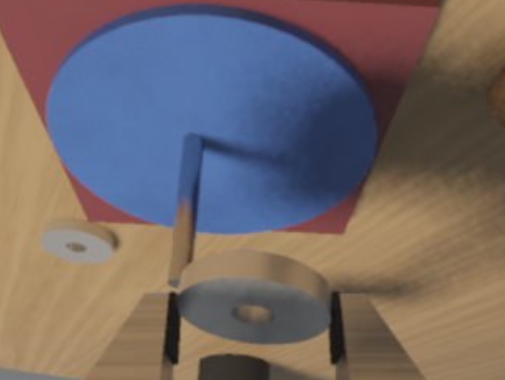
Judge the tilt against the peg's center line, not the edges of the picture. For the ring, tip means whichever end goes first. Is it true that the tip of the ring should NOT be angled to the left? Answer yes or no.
no

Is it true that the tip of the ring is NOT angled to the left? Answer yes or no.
yes

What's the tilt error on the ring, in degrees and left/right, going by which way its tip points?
5° right

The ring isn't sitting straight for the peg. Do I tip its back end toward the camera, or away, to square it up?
Away

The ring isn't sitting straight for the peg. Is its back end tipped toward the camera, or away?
Toward

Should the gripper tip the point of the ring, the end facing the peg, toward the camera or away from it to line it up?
Toward the camera

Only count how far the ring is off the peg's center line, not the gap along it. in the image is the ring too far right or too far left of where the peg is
too far right

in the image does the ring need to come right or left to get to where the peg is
left

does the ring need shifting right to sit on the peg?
no

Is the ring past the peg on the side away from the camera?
No

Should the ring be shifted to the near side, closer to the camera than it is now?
No
